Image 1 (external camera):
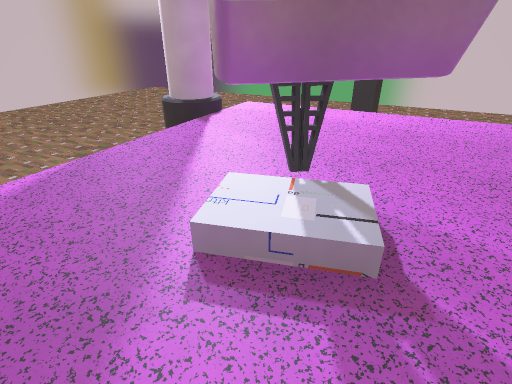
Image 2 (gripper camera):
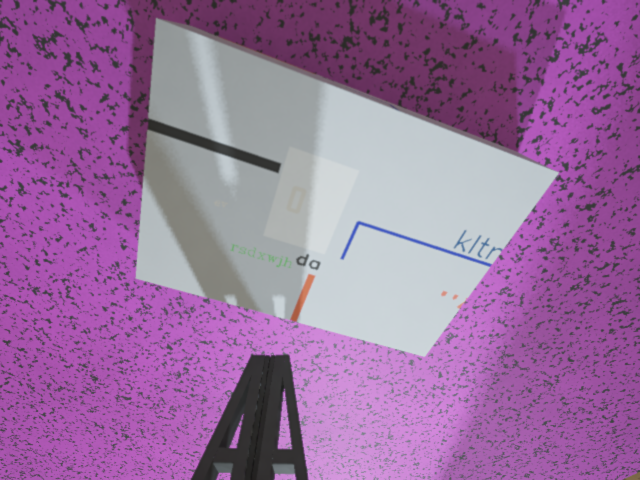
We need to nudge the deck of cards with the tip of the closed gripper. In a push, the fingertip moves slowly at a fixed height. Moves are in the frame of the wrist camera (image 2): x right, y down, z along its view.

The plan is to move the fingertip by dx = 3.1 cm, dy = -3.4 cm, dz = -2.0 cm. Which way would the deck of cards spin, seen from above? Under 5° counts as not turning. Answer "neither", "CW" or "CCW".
CCW

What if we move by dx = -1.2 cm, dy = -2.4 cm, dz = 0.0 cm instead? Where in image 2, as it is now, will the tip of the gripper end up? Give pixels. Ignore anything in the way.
(236, 287)
